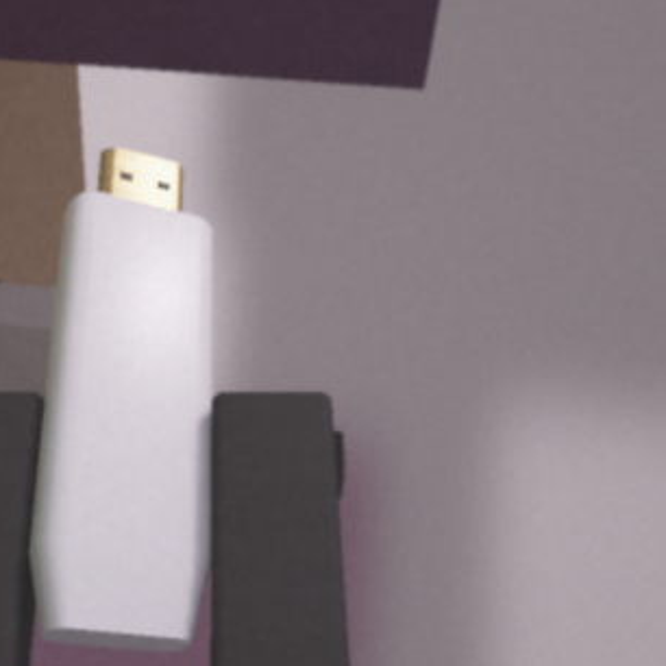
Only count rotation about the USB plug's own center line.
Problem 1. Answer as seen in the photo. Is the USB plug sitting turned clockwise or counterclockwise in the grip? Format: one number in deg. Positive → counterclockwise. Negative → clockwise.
-22.4
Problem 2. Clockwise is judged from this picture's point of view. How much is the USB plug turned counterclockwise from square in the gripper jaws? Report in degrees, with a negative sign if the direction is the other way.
-22.4
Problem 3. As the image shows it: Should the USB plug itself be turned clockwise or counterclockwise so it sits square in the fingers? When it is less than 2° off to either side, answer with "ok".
Counterclockwise
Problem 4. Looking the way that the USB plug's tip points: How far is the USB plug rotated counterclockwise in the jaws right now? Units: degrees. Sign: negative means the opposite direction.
-22.4
